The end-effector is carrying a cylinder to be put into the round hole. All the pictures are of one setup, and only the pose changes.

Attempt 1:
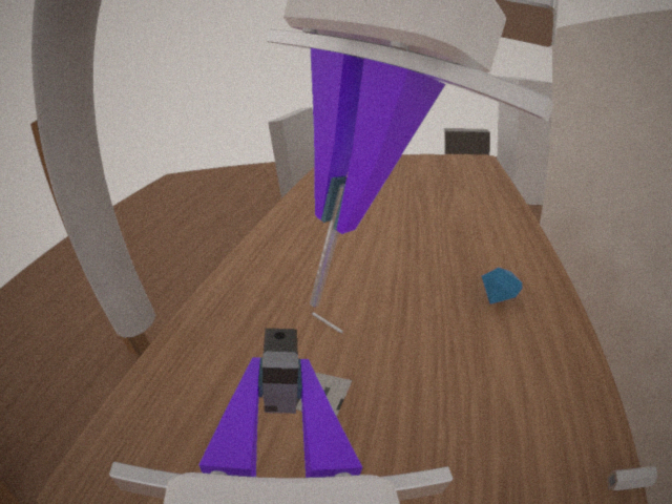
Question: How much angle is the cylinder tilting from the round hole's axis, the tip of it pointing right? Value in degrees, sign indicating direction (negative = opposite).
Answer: -6.6
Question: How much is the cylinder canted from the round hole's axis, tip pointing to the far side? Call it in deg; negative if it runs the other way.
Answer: 5.6
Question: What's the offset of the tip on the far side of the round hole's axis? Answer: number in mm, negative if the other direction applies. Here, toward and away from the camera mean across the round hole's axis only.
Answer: 16.8
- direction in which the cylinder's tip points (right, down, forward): [-0.23, 0.82, 0.52]

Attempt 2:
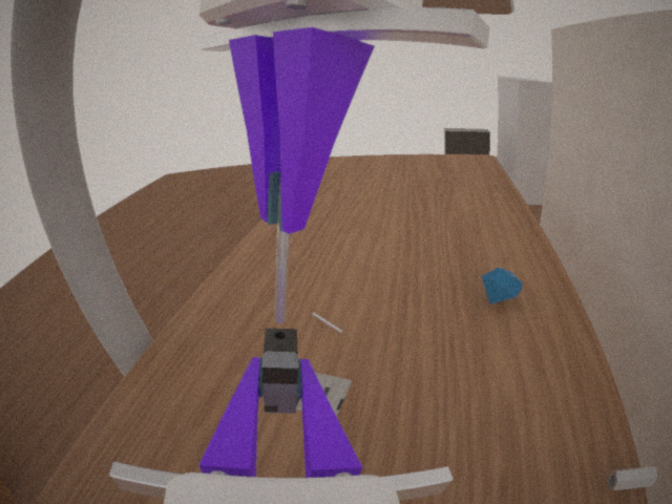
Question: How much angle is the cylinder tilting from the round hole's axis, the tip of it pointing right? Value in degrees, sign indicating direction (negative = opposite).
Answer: 0.0
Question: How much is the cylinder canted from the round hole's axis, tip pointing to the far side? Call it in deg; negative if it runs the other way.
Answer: 0.0
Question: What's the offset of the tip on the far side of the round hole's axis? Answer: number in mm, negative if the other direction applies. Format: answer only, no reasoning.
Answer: 0.0
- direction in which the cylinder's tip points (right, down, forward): [-0.11, 0.89, 0.45]

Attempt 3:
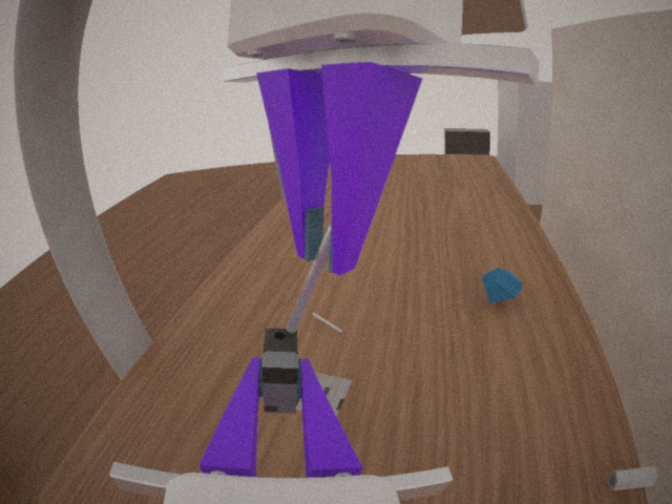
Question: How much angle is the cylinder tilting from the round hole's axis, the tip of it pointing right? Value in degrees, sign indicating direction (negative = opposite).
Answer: -11.8
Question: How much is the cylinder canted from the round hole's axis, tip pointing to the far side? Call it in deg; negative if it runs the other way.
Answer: 14.7
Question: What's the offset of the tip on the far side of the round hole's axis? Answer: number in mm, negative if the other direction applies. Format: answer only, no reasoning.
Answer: 3.8
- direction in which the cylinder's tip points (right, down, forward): [-0.33, 0.72, 0.61]

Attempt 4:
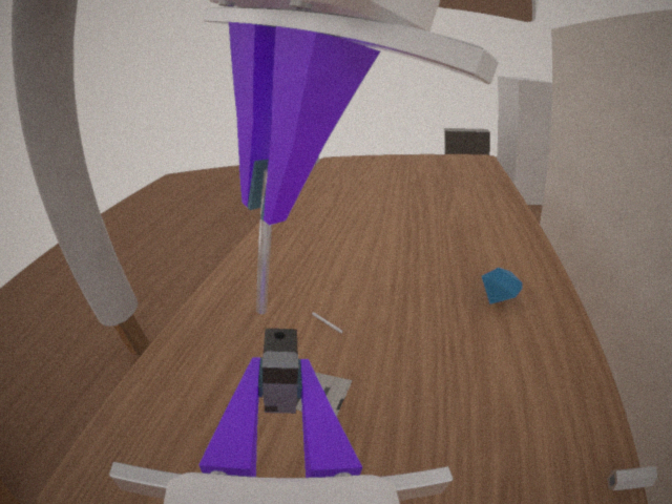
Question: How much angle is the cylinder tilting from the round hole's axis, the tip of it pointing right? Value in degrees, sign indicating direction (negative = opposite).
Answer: -2.1
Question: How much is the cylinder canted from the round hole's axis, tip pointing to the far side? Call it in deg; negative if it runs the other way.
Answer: -0.6
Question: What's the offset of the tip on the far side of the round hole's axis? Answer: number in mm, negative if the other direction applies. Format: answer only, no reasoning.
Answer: 2.7
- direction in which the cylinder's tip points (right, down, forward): [-0.15, 0.89, 0.43]

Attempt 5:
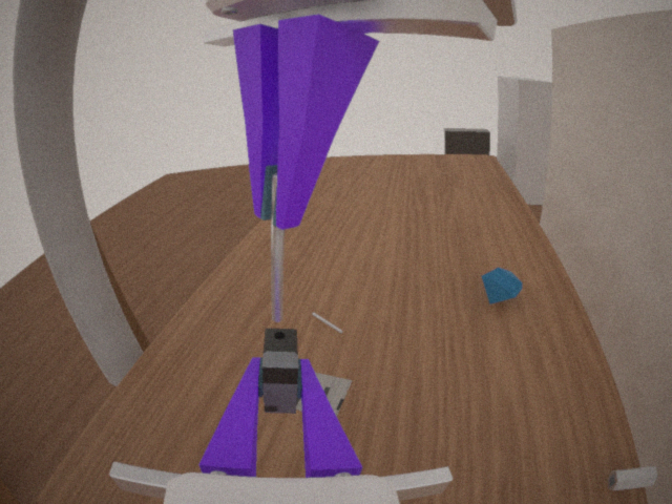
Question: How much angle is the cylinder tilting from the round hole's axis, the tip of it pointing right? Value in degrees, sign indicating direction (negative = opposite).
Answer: 1.3
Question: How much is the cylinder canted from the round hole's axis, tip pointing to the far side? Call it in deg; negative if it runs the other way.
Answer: 1.2
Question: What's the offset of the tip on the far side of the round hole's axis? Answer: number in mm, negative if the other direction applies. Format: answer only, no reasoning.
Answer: -2.3
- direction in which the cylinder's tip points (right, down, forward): [-0.09, 0.88, 0.47]

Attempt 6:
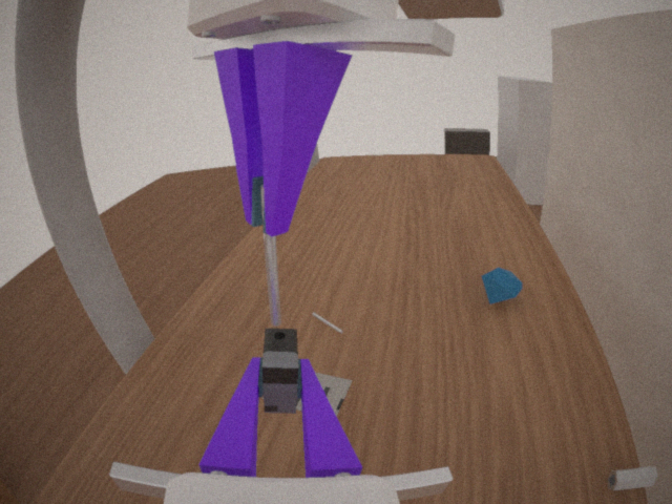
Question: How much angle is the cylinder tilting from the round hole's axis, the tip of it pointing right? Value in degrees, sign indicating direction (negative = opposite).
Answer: 5.1
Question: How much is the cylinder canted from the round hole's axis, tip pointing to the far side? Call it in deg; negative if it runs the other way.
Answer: -3.1
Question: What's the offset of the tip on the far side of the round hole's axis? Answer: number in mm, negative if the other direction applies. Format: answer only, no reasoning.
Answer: 2.0
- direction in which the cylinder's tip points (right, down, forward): [-0.02, 0.91, 0.41]
